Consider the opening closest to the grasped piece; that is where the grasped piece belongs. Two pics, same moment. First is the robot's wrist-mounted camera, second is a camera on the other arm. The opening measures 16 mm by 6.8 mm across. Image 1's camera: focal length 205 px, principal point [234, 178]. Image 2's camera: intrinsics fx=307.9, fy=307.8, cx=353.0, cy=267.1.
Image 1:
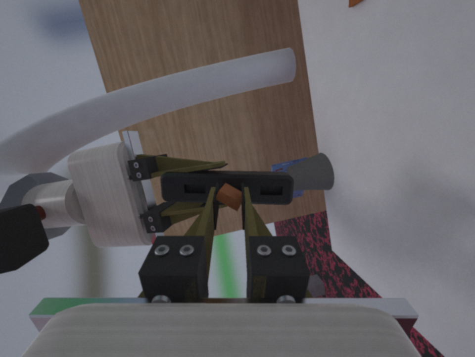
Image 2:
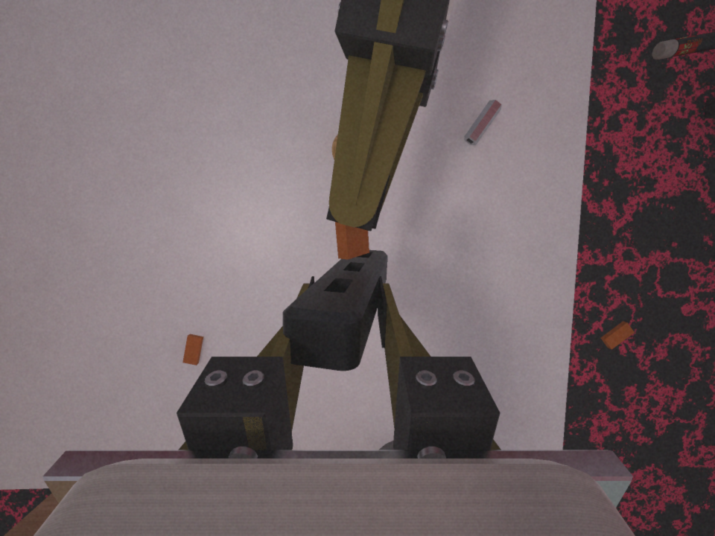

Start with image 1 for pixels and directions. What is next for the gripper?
Tilt the grasped piece's tail end 2° right and 6° away from the camera, pivoting on its tip. Turn it 28° counterclockwise, as seen from its tail end. Then guide it straight in.
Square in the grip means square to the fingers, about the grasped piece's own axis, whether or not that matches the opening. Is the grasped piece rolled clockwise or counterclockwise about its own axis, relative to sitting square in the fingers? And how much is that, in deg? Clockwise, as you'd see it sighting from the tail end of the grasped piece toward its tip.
clockwise, 29°
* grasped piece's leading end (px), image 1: [232, 191]
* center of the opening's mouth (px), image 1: [232, 189]
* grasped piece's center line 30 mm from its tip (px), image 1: [228, 200]
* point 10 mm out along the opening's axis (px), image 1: [231, 193]
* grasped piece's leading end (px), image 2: [354, 255]
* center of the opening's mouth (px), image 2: [354, 266]
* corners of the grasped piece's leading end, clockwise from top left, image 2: [338, 258], [359, 251], [369, 252], [348, 259]
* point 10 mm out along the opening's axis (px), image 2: [355, 243]
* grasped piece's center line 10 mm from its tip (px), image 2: [352, 232]
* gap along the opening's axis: 4.8 mm
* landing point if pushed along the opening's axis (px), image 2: [353, 266]
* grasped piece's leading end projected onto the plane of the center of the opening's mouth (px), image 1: [233, 189]
